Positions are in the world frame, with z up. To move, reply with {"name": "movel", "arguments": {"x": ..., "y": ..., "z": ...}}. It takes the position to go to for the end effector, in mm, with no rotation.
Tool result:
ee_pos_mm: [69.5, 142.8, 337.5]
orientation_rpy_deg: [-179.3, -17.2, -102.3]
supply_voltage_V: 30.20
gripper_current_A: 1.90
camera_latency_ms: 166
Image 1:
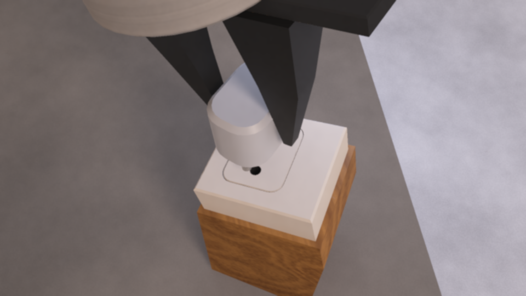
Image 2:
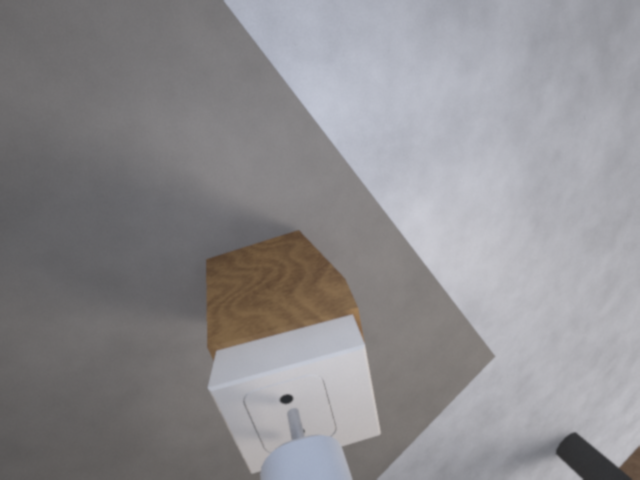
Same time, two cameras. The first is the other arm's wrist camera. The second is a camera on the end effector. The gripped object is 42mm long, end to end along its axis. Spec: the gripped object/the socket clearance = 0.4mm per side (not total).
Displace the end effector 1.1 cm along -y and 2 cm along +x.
{"name": "movel", "arguments": {"x": 89.5, "y": 131.8, "z": 337.5}}
